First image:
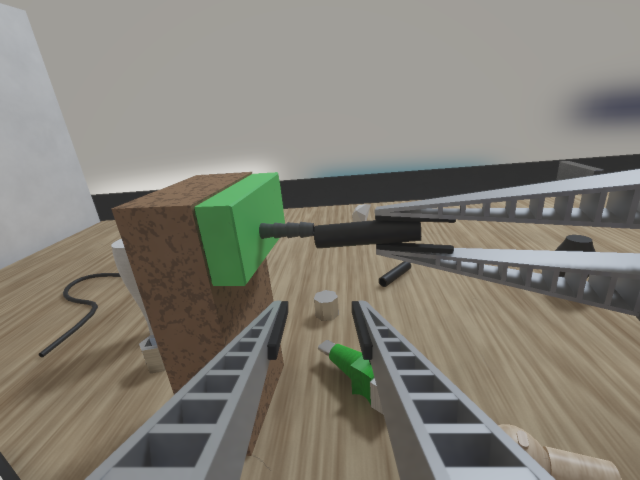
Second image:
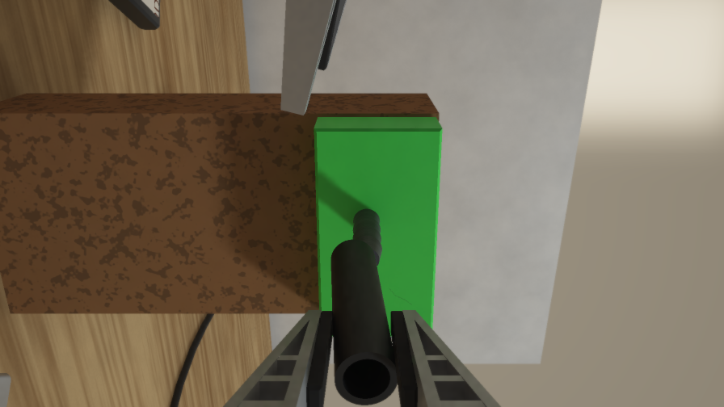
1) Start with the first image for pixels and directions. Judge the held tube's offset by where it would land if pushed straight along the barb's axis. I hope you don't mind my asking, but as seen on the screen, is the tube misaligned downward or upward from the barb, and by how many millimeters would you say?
Downward, 3.6 mm

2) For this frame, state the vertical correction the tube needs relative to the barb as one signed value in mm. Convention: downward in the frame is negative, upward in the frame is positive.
+3.6 mm

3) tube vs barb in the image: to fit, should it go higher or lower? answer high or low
high

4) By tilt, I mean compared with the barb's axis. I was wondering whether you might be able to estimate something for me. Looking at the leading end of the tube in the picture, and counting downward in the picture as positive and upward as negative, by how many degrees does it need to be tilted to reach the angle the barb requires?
-3°

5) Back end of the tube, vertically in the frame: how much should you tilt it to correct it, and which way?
3°, down

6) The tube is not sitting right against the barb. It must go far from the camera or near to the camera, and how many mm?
Near to the camera, by 0.6 mm.

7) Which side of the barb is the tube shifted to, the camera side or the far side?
The far side, 0.6 mm.

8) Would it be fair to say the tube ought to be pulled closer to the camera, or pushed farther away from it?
pulled
